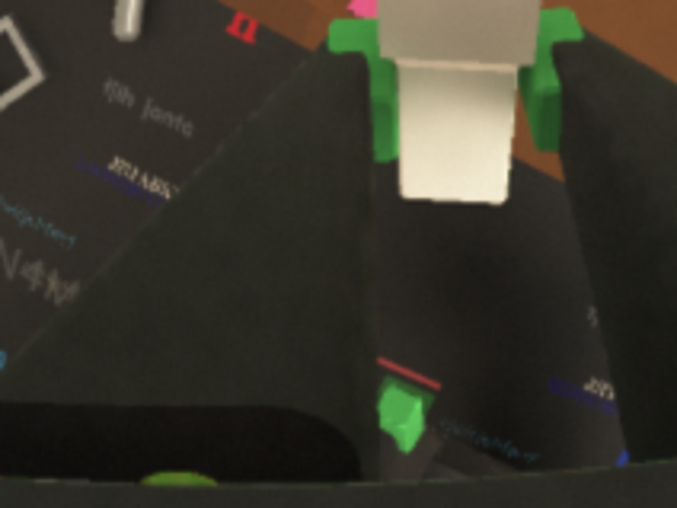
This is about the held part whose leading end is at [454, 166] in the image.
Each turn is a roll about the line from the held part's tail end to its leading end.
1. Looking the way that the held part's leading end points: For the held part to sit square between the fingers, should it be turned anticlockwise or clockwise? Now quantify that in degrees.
anticlockwise, 7 deg
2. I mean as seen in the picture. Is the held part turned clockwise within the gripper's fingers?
yes
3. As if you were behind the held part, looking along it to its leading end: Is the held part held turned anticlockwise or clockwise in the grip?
clockwise
